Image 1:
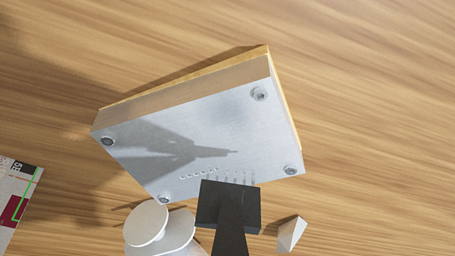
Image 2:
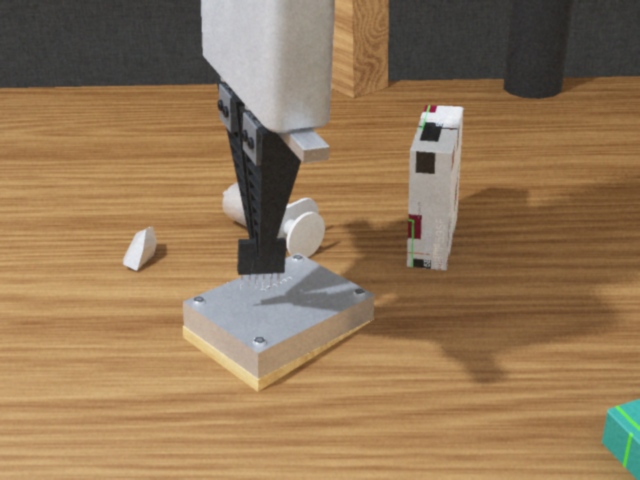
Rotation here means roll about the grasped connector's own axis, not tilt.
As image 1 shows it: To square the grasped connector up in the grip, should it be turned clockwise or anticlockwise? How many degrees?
10° anticlockwise
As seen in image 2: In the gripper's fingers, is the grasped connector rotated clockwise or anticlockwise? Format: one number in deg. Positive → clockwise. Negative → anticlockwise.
10
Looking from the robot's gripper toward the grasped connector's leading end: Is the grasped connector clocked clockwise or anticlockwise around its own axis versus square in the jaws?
Clockwise
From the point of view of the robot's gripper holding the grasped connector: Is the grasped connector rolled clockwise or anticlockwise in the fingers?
Clockwise
